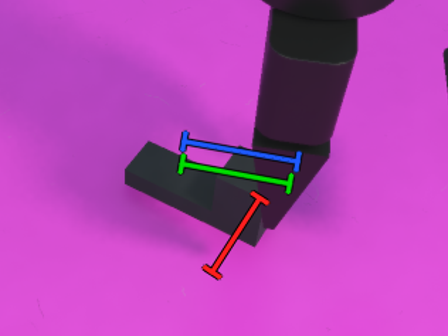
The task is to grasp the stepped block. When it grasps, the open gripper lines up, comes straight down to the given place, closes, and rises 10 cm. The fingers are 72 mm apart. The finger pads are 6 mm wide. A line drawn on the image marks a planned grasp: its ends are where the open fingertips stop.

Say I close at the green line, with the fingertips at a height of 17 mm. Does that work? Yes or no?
No
